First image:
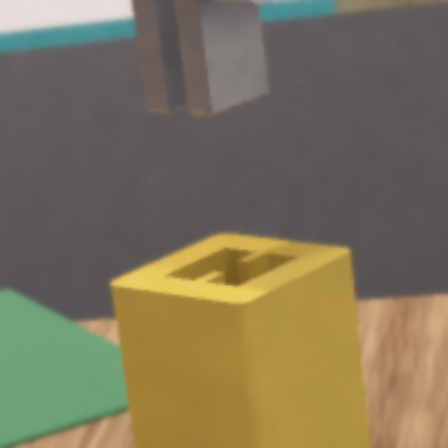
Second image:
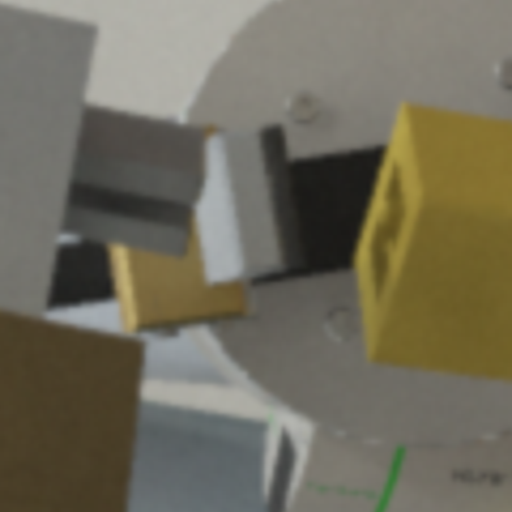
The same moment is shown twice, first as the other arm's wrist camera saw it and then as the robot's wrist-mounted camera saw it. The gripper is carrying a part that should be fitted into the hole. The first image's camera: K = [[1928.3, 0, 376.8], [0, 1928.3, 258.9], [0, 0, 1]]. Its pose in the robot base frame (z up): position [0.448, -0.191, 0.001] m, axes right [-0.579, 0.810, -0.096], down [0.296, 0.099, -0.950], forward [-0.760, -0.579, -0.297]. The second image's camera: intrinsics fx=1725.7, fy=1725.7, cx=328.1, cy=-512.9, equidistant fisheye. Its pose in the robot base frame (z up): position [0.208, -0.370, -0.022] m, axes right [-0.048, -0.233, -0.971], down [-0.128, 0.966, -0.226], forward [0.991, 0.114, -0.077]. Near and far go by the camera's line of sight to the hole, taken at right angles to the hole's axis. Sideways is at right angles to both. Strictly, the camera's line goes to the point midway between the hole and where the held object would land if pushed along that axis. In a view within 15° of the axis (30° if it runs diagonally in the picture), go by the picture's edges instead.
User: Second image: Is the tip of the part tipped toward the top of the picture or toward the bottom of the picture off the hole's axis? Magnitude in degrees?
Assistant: 0.0°
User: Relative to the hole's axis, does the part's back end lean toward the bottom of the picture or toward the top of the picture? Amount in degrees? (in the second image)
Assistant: 0.0°
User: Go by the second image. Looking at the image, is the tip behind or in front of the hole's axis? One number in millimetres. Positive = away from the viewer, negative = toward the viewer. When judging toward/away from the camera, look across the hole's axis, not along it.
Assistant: 0.2
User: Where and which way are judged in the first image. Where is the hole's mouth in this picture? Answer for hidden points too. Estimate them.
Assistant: (231, 266)
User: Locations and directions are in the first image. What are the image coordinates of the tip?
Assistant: (207, 103)
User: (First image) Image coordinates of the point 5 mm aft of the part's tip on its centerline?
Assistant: (200, 47)
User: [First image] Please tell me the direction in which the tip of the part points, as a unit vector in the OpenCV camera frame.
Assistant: [0.10, 0.95, 0.30]
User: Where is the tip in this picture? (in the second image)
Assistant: (197, 193)
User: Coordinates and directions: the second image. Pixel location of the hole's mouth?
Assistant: (386, 230)
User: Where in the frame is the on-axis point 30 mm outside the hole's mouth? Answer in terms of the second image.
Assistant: (4, 155)
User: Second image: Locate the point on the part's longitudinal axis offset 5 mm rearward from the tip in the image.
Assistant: (133, 180)
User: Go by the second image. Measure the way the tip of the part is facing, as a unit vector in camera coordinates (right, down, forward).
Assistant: [0.97, 0.22, 0.08]
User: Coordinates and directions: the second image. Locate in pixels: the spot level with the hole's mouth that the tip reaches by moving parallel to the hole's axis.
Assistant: (386, 227)
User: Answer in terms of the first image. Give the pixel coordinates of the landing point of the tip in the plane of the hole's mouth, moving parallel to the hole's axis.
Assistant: (228, 267)
